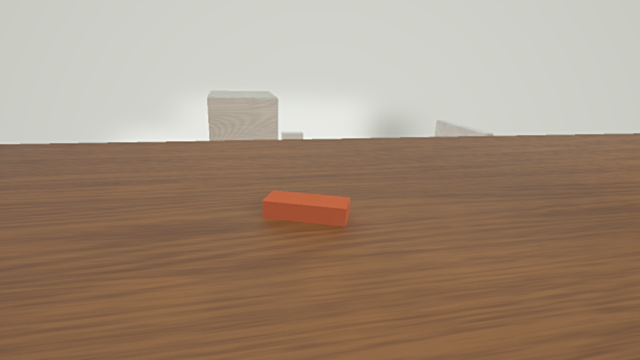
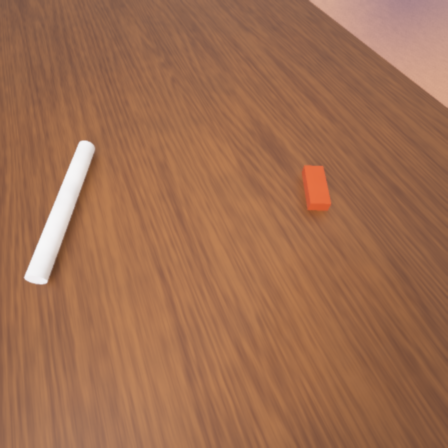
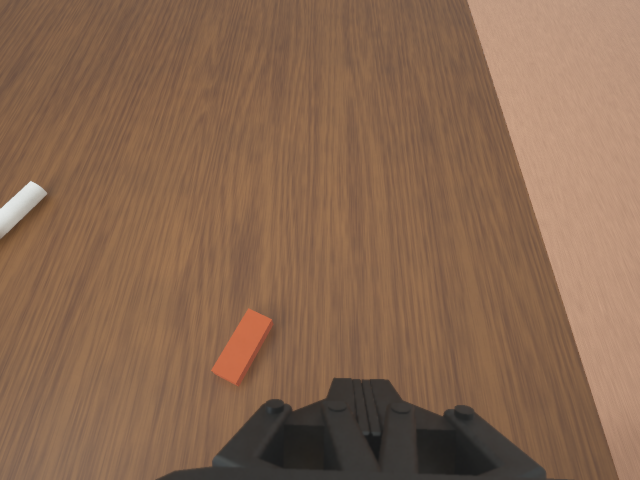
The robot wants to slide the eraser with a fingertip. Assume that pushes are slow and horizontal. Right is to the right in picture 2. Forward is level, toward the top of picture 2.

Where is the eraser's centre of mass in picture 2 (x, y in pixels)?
[315, 187]

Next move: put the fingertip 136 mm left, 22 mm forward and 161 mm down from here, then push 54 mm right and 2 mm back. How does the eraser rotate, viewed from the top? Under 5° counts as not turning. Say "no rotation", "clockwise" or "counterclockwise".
counterclockwise
